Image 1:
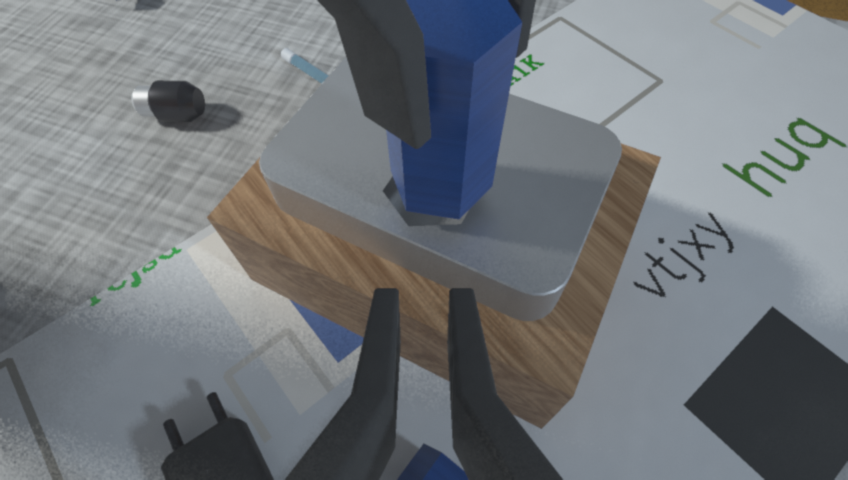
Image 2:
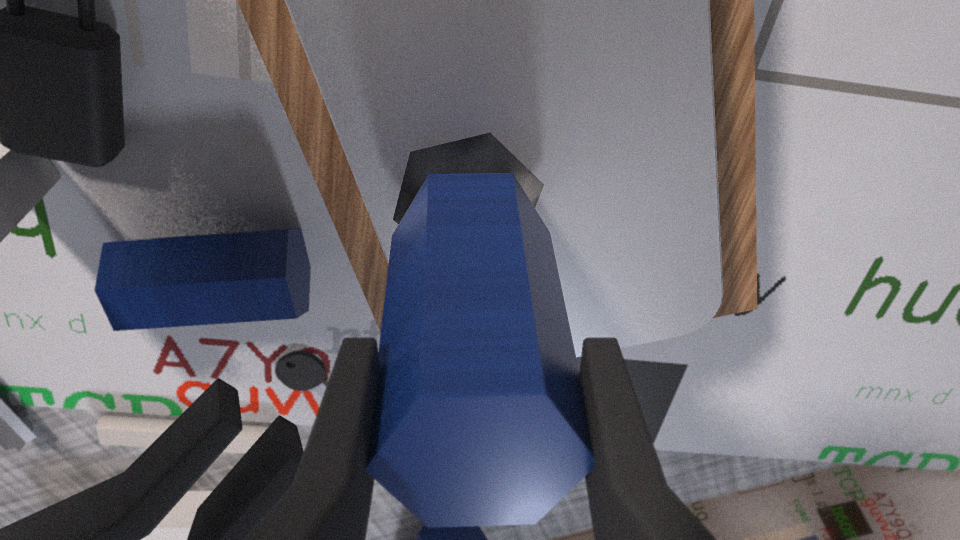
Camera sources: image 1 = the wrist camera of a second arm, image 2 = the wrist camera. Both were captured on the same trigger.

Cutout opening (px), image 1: [432, 188]
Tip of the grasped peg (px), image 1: [440, 178]
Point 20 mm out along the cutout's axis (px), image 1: [432, 151]
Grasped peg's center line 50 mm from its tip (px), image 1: [444, 59]
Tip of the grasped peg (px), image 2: [471, 233]
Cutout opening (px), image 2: [467, 202]
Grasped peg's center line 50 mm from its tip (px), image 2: [478, 401]
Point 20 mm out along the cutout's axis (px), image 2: [470, 251]
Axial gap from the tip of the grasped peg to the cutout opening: 8 mm
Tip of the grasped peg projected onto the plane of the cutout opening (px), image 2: [470, 214]
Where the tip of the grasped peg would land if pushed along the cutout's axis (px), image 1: [440, 192]

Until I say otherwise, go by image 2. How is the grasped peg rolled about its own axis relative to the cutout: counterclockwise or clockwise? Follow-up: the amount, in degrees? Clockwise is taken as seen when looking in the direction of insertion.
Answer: Clockwise, 14 degrees

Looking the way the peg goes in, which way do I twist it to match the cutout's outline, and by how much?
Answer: Counterclockwise, 14°

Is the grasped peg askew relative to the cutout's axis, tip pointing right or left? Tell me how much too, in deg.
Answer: 0 degrees

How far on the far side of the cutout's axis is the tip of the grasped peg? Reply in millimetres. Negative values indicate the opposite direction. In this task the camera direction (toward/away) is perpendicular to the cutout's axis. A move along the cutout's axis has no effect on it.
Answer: 3

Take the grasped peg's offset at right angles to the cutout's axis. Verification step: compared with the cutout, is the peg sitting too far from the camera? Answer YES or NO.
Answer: YES

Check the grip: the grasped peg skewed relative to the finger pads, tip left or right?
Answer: Left

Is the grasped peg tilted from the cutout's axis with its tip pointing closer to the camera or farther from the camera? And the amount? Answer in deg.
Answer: Closer, 1 degree

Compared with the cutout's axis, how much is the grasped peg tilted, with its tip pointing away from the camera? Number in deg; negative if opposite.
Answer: -1

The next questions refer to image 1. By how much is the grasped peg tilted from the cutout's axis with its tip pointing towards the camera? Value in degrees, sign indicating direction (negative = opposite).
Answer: -1
